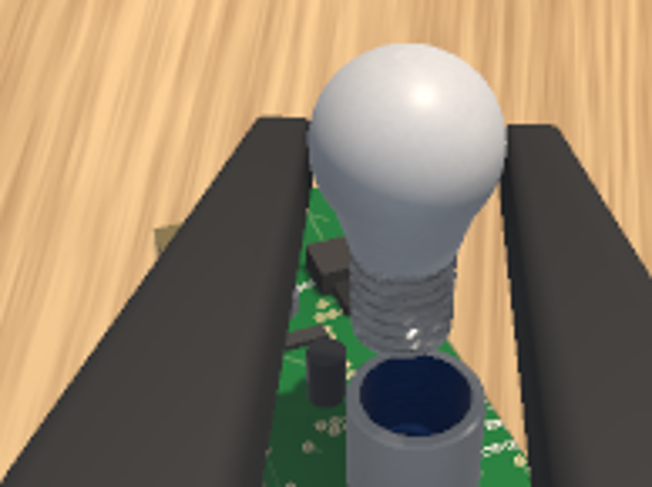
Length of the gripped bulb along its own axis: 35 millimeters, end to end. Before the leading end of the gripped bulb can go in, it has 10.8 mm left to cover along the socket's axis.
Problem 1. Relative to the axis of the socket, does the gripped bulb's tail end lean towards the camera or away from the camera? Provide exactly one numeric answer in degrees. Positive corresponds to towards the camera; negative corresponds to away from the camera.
2.6
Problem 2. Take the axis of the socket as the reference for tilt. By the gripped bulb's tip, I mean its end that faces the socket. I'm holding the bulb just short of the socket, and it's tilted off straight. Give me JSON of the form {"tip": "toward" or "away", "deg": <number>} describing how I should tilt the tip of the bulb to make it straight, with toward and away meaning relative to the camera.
{"tip": "toward", "deg": 2.6}
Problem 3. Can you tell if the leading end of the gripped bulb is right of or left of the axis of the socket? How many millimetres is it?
1.9 mm left
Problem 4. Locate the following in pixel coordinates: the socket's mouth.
(415, 393)
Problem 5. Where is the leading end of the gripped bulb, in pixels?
(401, 323)
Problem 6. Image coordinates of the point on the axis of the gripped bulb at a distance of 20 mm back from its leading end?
(405, 181)
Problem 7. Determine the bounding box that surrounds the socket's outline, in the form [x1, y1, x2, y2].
[359, 354, 472, 436]
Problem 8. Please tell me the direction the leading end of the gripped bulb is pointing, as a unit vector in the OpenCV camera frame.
[-0.03, 0.87, 0.50]
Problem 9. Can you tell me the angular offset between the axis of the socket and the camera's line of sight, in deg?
45.6
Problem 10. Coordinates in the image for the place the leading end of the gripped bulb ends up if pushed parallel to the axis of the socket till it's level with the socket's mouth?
(399, 393)
